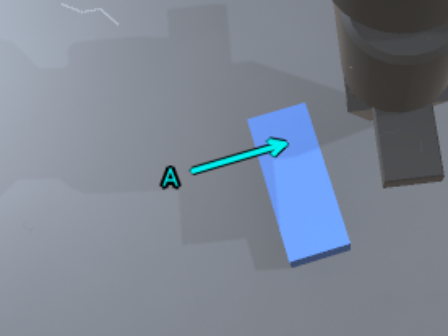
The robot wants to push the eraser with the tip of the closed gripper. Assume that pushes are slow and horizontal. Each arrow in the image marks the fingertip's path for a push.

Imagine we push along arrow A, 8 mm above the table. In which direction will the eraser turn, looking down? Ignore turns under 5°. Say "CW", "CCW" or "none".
CW

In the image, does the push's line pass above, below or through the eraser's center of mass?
Above it

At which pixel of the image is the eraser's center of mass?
(298, 184)
